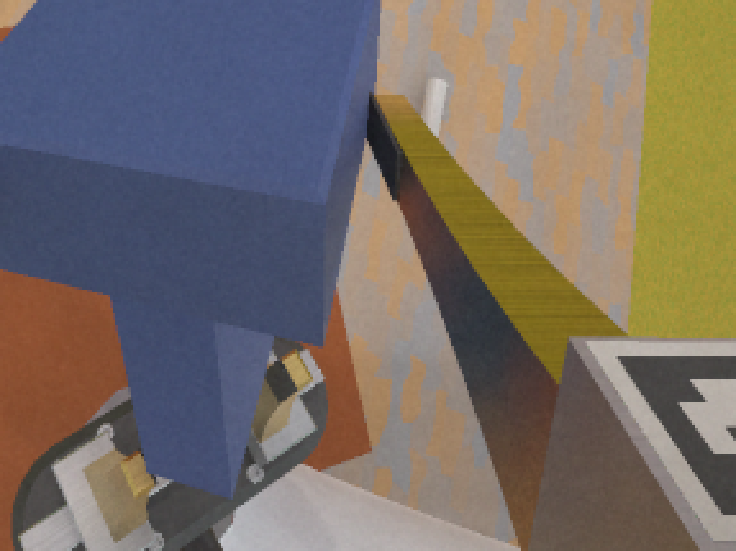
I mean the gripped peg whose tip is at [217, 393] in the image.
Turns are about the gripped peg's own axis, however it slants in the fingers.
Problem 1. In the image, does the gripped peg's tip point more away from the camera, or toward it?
Away

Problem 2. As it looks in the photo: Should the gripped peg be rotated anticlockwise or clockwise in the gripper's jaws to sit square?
Anticlockwise
